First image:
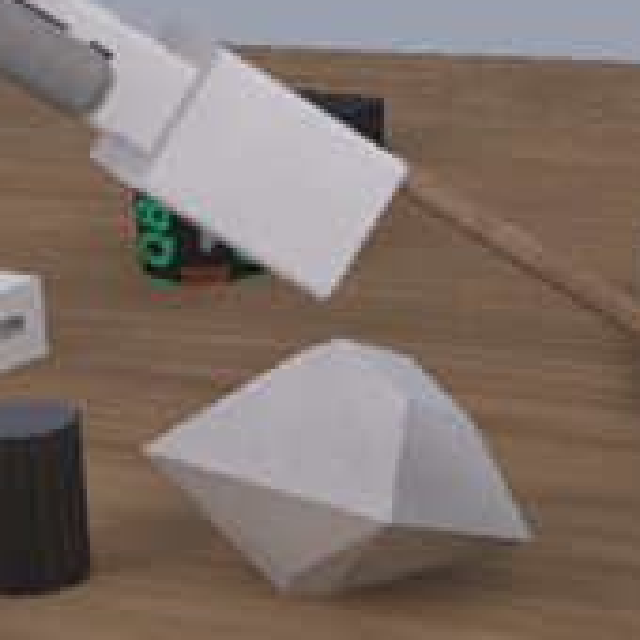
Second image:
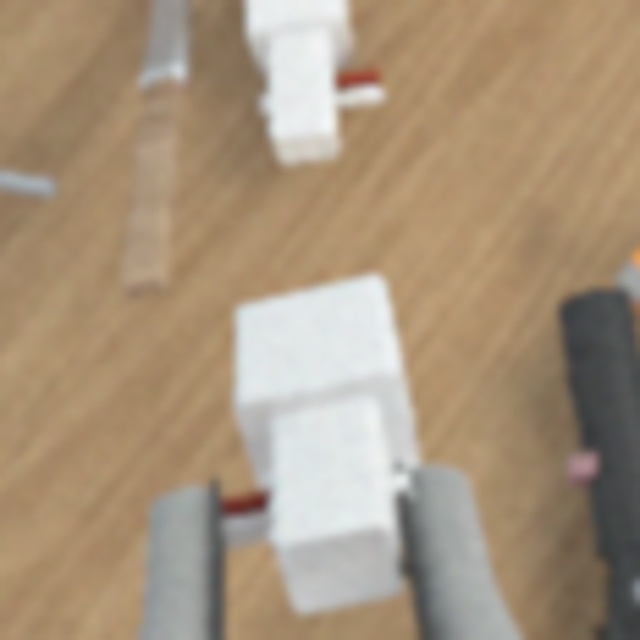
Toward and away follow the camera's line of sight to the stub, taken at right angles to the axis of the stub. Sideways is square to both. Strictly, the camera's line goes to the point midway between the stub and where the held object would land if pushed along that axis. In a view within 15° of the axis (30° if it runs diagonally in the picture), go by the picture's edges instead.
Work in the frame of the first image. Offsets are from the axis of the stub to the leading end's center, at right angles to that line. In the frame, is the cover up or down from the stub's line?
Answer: It's down from the line in the frame.

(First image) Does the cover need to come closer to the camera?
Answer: No.

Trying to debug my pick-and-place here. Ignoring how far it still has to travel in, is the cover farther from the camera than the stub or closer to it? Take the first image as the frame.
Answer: Closer

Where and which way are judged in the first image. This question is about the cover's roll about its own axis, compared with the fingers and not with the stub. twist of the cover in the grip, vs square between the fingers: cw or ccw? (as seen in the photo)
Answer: ccw

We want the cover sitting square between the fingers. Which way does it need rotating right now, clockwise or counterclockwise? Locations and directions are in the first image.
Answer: It needs rotating clockwise, by 9°.

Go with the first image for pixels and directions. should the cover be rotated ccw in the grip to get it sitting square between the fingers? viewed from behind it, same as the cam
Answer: no
